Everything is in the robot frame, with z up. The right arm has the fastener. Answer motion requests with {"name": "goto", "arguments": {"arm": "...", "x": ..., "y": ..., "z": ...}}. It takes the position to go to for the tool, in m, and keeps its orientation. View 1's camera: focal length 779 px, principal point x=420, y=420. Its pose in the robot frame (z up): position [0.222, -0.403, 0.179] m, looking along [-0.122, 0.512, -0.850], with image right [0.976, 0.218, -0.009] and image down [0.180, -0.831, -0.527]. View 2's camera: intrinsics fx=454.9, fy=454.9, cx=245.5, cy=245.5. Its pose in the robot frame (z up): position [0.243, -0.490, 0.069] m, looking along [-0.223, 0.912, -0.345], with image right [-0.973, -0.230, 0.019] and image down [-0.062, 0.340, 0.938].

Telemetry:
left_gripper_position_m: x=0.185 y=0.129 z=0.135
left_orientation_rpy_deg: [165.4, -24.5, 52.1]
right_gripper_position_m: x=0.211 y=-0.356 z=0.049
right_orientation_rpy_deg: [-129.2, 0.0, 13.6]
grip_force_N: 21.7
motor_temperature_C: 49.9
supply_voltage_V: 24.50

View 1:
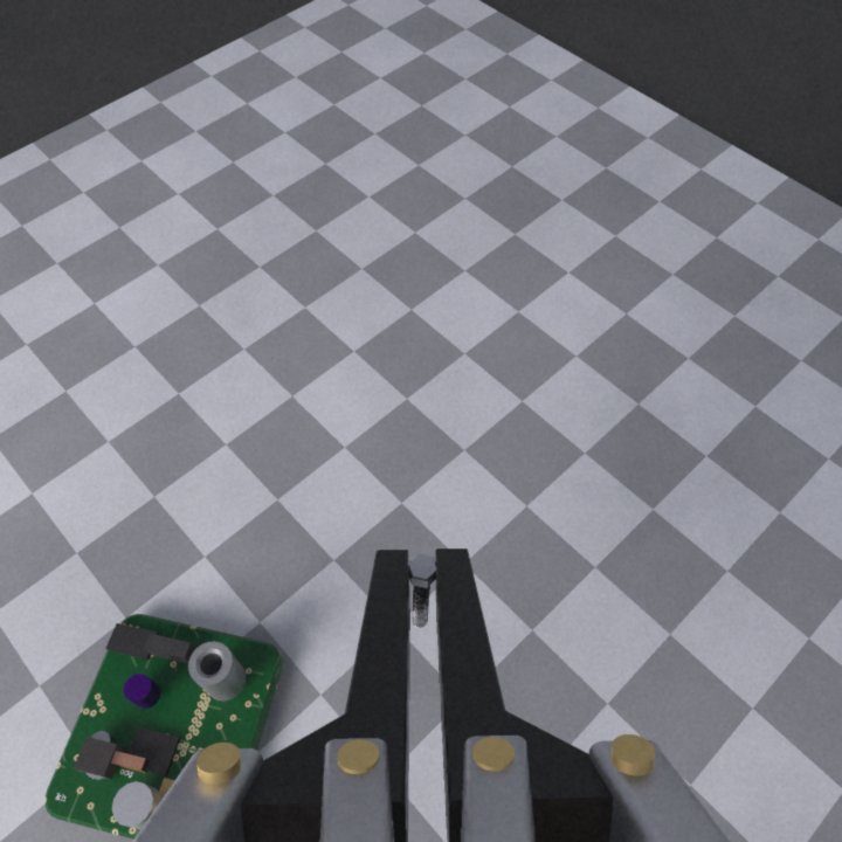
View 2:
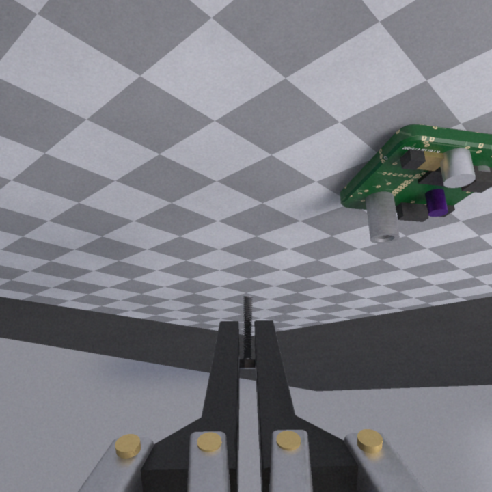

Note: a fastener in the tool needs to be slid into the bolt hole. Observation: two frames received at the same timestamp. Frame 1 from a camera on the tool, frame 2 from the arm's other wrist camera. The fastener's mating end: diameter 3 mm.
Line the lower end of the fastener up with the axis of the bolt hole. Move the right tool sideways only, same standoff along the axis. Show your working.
Now at x=0.211 y=-0.356 z=0.049
Move by x=-0.041 y=-0.013 z=0.000
x: 0.211 - 0.041 = 0.170
y: -0.356 - 0.013 = -0.369
z: 0.049 + 0.000 = 0.049
So: {"name": "goto", "arguments": {"arm": "right", "x": 0.170, "y": -0.369, "z": 0.049}}
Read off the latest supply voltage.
24.50 V
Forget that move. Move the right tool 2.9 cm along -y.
{"name": "goto", "arguments": {"arm": "right", "x": 0.211, "y": -0.385, "z": 0.049}}
